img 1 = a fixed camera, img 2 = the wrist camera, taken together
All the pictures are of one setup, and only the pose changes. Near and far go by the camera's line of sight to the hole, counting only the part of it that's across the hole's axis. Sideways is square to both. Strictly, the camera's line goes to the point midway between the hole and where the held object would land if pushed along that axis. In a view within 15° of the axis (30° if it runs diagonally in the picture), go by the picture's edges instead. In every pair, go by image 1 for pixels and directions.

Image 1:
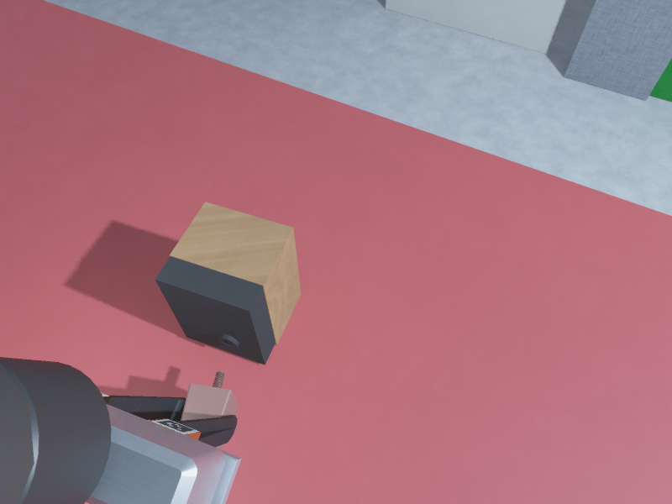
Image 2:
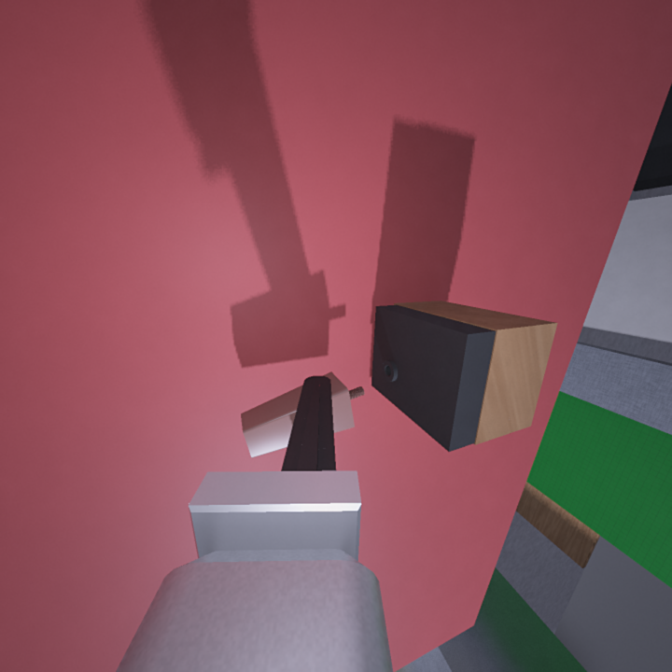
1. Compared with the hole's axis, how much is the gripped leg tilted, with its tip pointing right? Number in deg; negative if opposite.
-10.0
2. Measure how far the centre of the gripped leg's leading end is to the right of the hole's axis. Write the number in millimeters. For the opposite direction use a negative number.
5
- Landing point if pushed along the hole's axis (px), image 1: (236, 343)
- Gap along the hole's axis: 22 mm

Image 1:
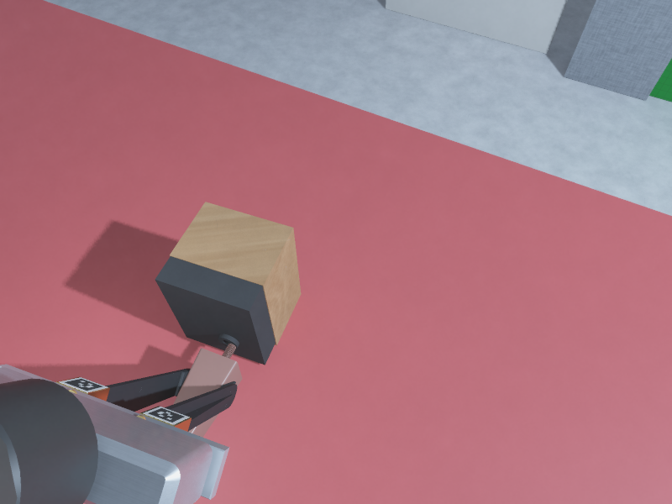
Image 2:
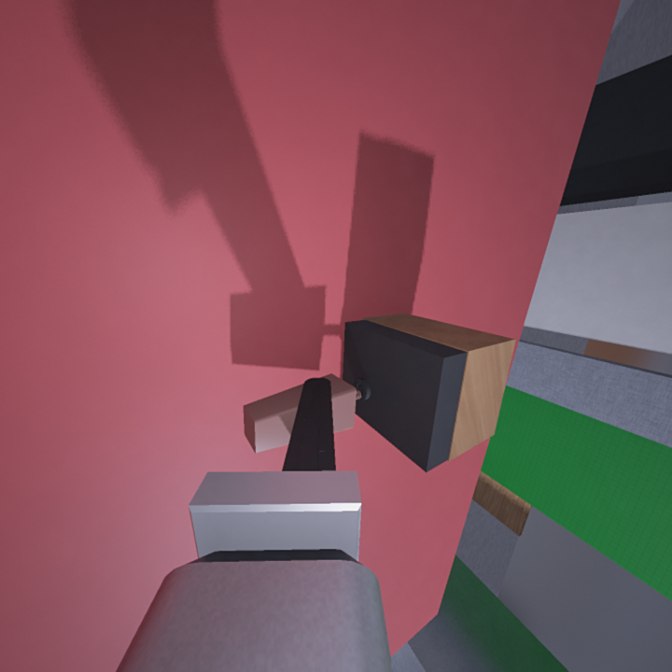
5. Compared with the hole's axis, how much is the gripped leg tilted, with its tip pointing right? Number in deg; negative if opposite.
2.6
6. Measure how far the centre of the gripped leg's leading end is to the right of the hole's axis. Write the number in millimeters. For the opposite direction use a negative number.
4
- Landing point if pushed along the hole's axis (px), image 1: (232, 345)
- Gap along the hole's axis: 0 mm

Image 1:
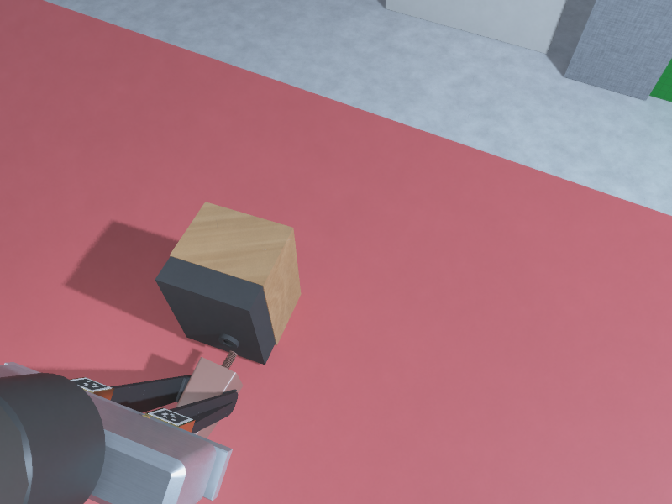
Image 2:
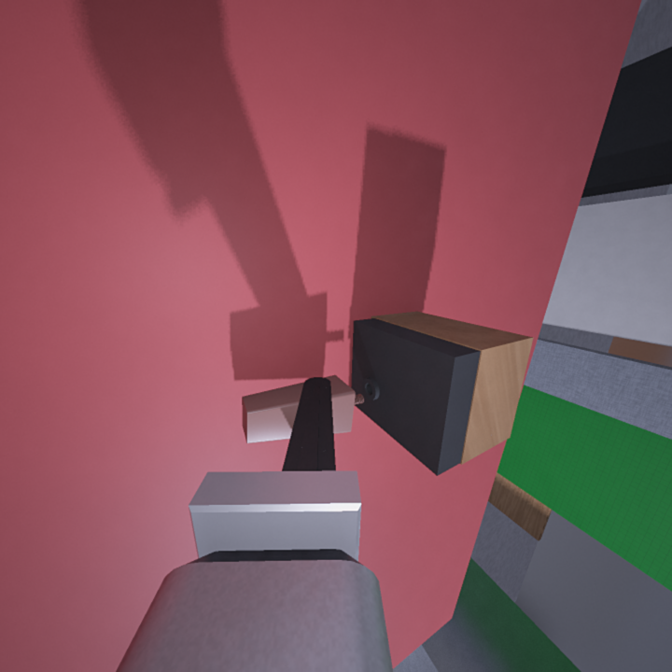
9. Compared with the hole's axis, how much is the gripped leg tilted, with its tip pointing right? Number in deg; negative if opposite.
3.3
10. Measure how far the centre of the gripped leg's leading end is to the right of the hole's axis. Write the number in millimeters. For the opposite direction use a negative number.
7
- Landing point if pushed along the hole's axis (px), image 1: (236, 347)
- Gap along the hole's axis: 4 mm

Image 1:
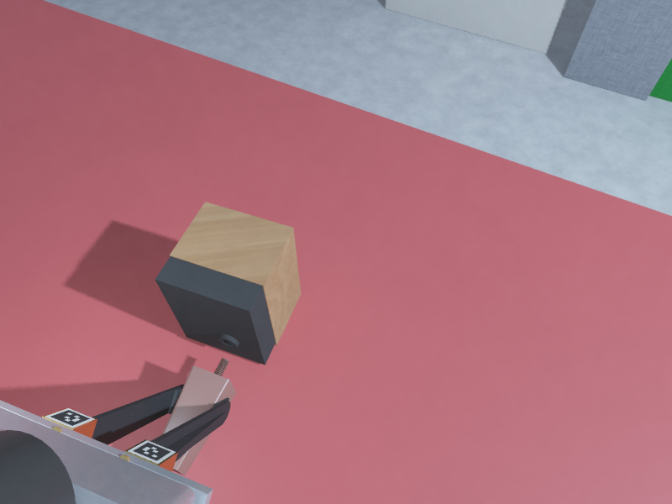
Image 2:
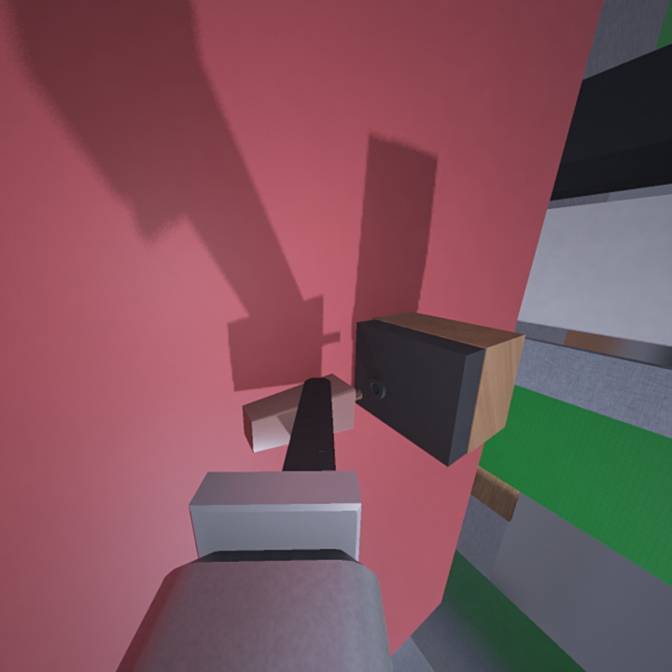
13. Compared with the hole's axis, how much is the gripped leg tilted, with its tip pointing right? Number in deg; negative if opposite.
0.5
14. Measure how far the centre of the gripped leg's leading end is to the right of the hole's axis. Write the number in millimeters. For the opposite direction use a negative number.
4
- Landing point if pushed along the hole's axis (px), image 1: (232, 346)
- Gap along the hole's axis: 10 mm
